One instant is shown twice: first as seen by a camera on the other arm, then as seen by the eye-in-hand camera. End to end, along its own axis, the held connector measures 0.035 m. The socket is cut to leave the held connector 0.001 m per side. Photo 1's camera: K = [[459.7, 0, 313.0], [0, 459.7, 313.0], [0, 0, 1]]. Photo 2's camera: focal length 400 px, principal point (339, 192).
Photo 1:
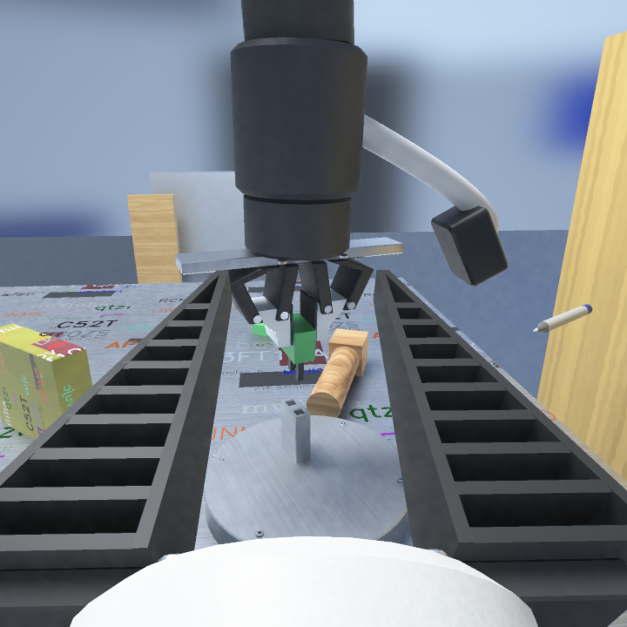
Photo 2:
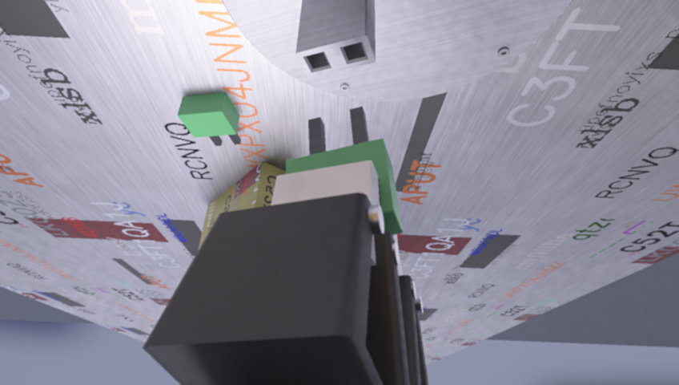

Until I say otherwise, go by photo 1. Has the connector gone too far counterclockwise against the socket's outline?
No
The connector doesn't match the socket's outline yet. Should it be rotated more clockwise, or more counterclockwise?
It should be rotated more counterclockwise.
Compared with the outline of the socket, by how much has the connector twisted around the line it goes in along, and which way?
Clockwise, 3°.
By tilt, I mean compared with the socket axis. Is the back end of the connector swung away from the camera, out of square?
No
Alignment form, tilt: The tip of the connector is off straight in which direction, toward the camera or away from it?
The tip is off straight by 6° away from the camera.
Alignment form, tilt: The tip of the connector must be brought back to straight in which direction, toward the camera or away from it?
The tip must be brought back 6° toward the camera.
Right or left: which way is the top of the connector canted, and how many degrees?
Right, 2 degrees
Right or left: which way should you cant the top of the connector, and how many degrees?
Left, 2 degrees
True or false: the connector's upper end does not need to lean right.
true
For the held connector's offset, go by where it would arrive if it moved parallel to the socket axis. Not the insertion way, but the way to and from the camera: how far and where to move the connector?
1 mm farther from the camera
